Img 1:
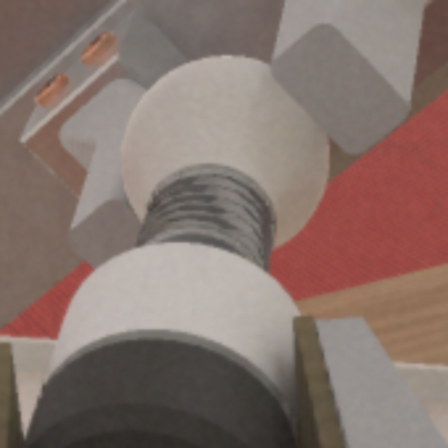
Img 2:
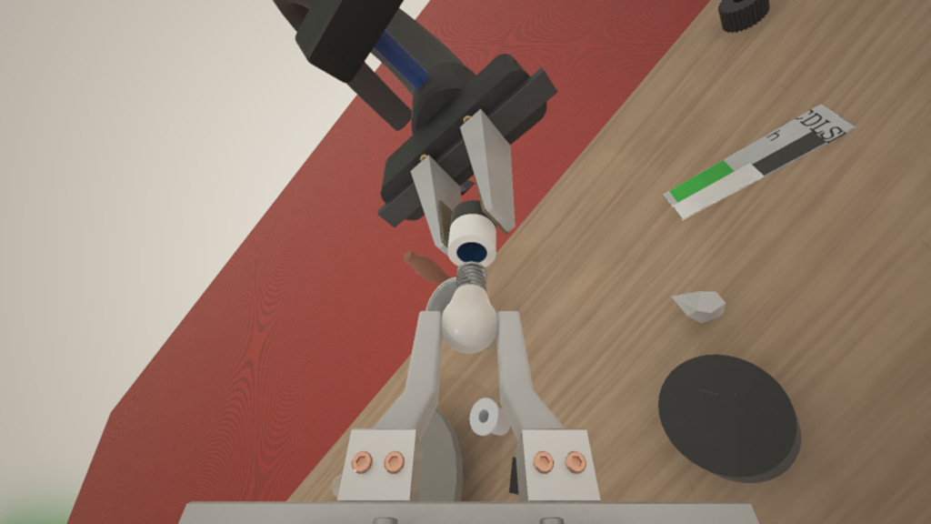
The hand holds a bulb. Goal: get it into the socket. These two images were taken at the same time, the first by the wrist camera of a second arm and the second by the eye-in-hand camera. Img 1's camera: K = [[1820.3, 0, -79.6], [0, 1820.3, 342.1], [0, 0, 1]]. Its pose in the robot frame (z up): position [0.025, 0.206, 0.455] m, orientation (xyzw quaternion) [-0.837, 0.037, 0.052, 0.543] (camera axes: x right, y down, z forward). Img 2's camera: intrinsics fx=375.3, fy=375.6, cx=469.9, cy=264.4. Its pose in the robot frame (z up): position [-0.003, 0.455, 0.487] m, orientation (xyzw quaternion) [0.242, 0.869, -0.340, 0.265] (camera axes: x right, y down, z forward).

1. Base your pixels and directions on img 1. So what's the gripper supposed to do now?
It's lined up and straight, so push it straight in.
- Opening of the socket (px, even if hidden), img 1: [184, 350]
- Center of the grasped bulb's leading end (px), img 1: [194, 288]
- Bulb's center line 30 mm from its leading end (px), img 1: [229, 136]
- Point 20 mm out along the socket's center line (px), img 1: [210, 232]
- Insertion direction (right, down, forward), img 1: [-0.24, 0.53, -0.81]
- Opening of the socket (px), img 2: [471, 253]
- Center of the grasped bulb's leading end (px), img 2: [471, 271]
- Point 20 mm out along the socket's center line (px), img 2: [470, 290]
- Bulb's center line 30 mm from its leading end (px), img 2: [468, 336]
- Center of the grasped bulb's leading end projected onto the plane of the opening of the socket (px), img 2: [472, 253]
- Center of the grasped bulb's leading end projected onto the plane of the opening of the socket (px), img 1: [180, 351]
